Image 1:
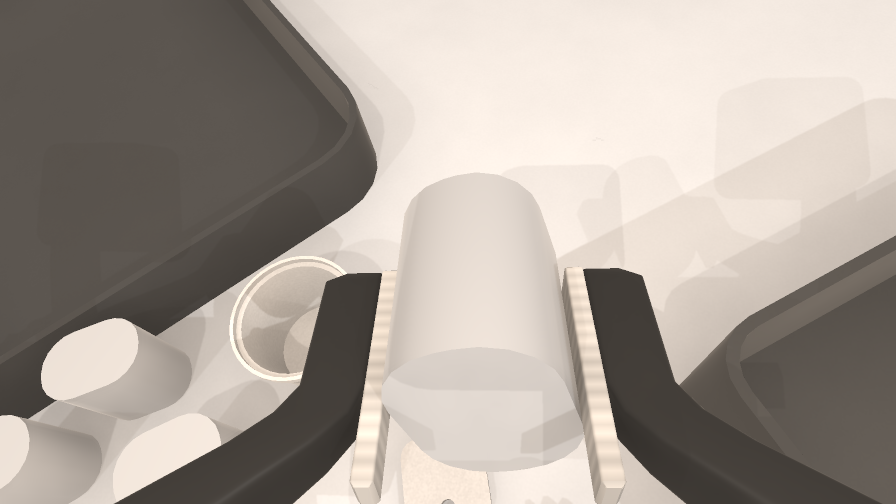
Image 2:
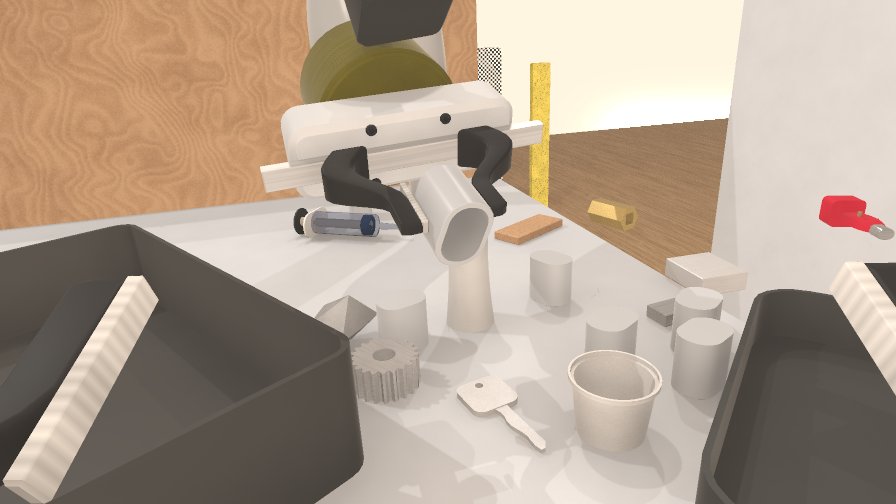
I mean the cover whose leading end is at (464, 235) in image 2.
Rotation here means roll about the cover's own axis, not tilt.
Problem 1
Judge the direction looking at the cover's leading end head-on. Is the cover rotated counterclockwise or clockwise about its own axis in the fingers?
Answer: Clockwise
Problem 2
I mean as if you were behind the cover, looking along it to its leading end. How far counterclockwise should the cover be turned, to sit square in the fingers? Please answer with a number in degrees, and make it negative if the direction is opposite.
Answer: -17.6
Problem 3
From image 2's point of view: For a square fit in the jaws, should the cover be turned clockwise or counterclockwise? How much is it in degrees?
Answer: 17.6 deg counterclockwise
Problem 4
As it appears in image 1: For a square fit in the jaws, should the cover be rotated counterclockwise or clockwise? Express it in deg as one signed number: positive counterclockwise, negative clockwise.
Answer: -17.6
